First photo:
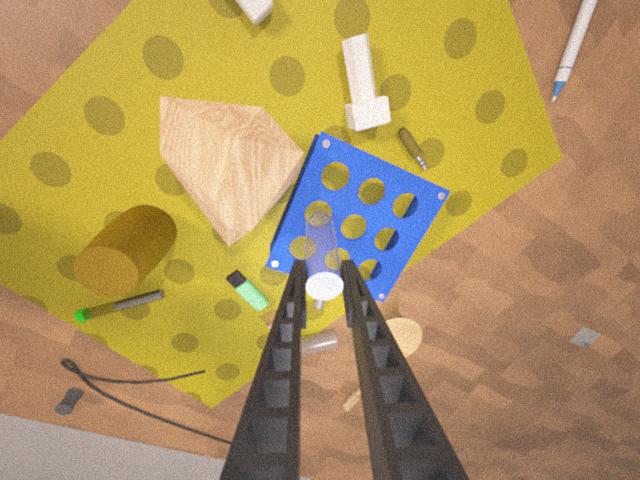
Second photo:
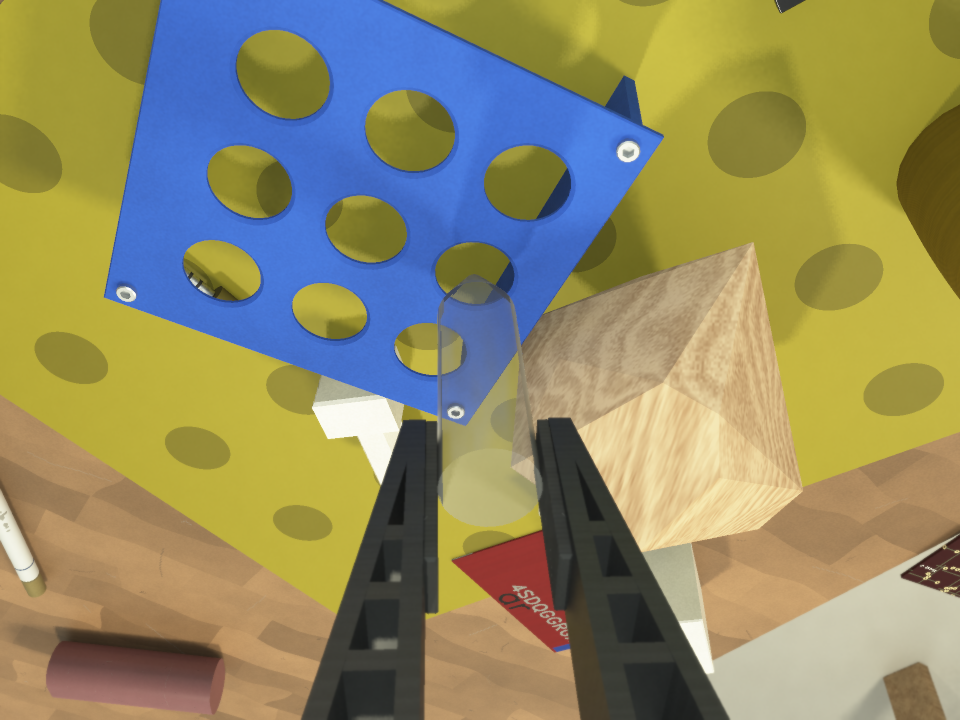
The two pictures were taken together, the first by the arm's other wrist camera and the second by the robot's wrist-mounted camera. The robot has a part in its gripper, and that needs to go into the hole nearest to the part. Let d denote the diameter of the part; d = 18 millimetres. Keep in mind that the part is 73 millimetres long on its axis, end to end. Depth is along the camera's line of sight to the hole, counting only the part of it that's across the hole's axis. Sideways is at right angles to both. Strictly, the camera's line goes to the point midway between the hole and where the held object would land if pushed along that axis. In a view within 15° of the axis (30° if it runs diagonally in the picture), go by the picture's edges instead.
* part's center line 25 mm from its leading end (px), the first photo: [320, 232]
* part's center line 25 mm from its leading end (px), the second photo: [478, 337]
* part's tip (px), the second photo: [473, 282]
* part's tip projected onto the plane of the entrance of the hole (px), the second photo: [474, 280]

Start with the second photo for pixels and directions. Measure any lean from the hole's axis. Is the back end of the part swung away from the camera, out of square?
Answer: No

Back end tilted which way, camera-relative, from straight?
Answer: Toward the camera.
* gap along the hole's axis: 0.6 mm
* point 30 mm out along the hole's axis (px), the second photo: [465, 361]
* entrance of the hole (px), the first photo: [318, 214]
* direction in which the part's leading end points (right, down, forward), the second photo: [-0.04, -0.55, 0.83]
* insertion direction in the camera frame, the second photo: [0.06, -0.68, 0.74]

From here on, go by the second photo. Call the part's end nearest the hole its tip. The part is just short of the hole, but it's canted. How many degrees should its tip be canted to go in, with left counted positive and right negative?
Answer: -5.0°
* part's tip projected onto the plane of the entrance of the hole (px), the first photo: [318, 212]
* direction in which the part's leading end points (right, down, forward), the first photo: [-0.04, -0.55, 0.83]
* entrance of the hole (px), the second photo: [474, 277]
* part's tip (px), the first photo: [318, 213]
